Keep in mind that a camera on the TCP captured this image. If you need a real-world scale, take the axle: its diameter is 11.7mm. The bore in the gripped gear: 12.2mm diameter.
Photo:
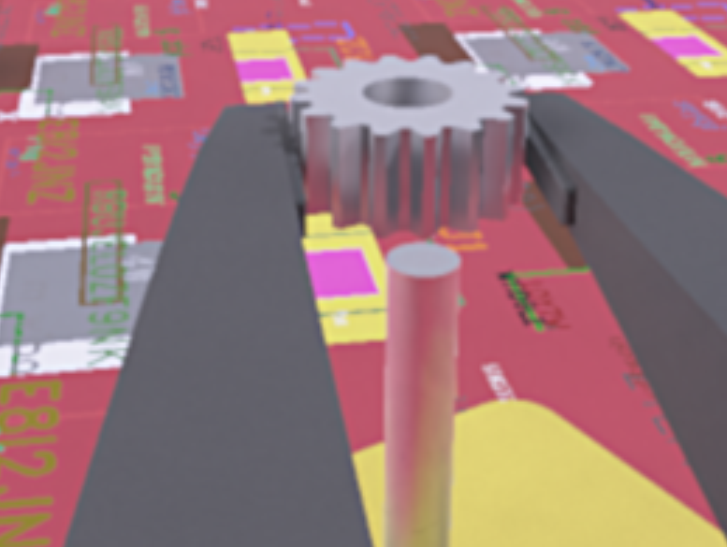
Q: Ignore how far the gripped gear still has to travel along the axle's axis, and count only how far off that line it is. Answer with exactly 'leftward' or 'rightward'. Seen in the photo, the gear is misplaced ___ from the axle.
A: leftward

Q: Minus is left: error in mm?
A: -3 mm

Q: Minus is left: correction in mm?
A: 3 mm

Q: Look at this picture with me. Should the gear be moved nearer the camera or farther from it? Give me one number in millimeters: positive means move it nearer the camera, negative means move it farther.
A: -25 mm
